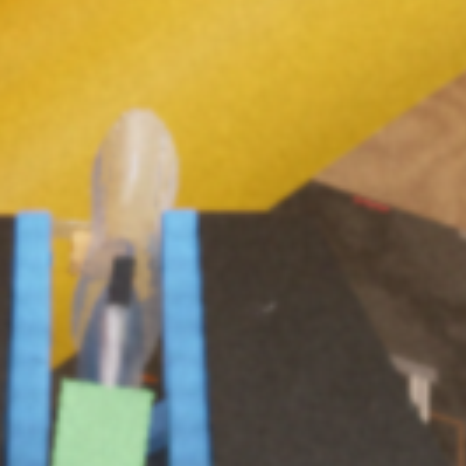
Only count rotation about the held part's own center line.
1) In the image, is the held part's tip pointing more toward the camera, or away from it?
Away
